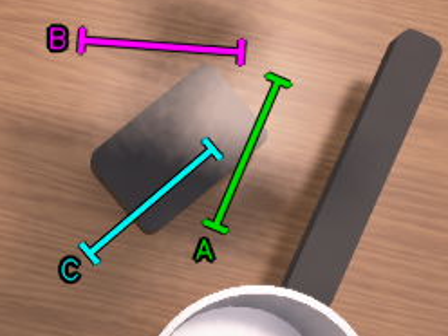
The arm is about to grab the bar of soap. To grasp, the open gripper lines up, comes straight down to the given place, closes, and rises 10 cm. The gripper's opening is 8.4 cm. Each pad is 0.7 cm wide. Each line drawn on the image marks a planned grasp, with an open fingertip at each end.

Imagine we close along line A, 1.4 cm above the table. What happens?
It slips out as the fingers close.
